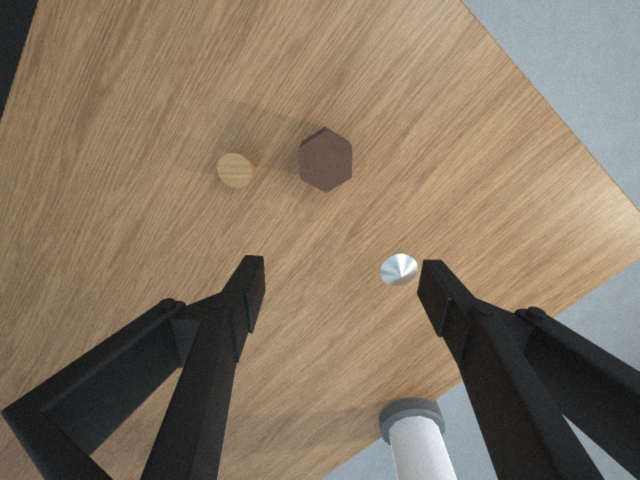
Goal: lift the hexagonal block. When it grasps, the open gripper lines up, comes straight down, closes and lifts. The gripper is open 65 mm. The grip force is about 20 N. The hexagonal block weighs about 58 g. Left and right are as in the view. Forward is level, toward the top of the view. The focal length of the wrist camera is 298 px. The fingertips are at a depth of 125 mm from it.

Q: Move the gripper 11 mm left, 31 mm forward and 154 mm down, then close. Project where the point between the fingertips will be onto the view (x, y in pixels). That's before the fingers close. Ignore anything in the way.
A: [320, 146]

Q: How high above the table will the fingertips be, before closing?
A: 21 mm

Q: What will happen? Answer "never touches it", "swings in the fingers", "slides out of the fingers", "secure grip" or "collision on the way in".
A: secure grip

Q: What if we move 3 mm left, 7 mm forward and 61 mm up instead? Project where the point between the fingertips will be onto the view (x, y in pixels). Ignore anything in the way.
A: [344, 390]

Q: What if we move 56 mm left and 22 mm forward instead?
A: [199, 226]

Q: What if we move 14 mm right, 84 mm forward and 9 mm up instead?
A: [406, 26]

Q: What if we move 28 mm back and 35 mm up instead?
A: [345, 394]
